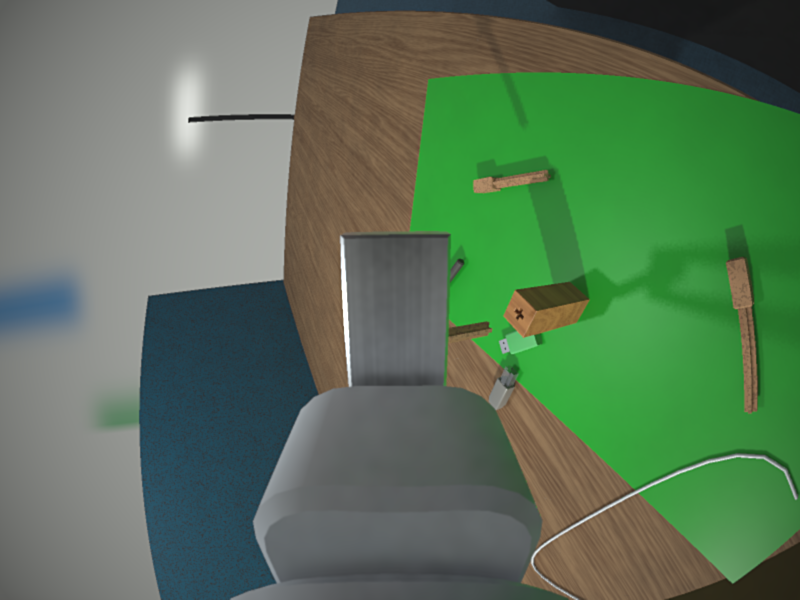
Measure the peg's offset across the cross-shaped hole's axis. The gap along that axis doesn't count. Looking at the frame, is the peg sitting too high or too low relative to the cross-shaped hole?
Too low
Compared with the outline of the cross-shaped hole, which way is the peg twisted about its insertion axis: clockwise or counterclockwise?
It's twisted counterclockwise.
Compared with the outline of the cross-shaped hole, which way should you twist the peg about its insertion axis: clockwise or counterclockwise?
Twist it clockwise.
